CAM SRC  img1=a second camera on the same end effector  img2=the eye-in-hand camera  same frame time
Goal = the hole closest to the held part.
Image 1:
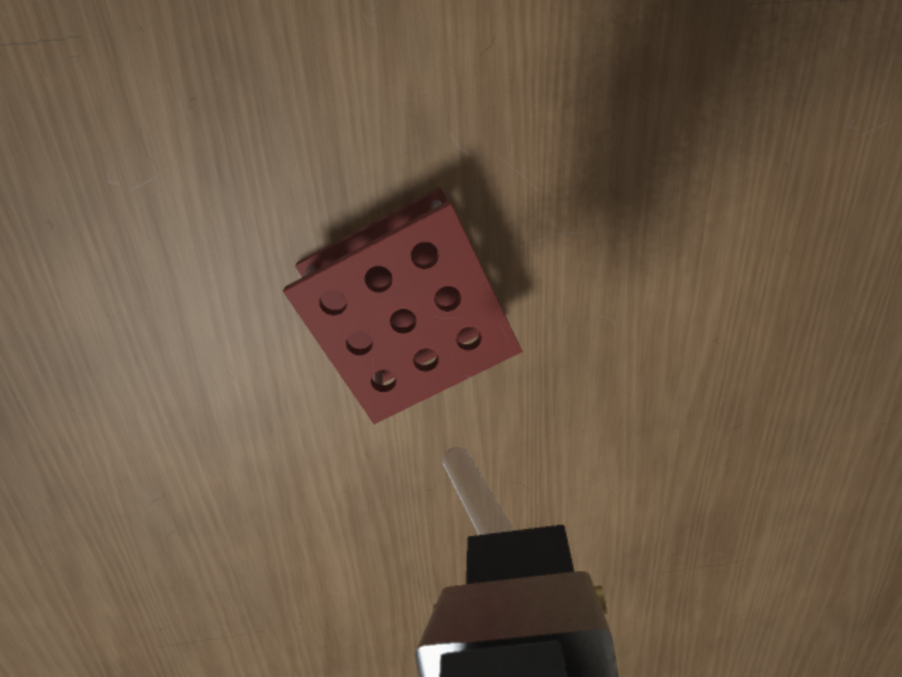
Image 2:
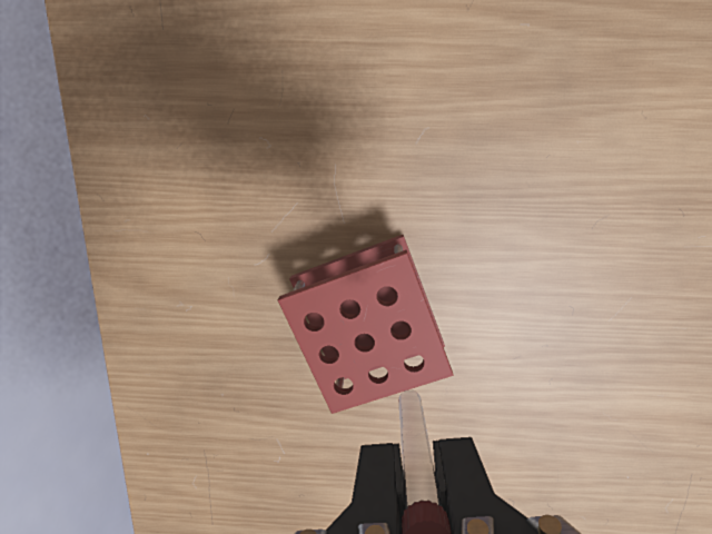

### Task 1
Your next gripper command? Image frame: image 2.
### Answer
Swing the held part's tail end 11° further from the camera, pivoting on its leading end. Shift the held part 3.9 mm further from the camera. Then push it straight in.
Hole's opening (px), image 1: [426, 360]
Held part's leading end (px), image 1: [455, 457]
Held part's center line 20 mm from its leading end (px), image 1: [476, 495]
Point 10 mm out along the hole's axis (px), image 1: [427, 370]
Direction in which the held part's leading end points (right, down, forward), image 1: [-0.30, -0.37, 0.88]
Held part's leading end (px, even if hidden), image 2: [409, 399]
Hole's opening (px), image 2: [401, 330]
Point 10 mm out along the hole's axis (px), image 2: [401, 338]
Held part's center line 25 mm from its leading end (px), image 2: [413, 429]
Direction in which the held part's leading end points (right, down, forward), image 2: [0.07, -0.12, 0.99]
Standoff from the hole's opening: 71.5 mm
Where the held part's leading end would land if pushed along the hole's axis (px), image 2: [401, 324]
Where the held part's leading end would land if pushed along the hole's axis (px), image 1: [434, 359]
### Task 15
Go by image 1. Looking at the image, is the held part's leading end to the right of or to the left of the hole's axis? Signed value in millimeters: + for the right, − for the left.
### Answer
3.9
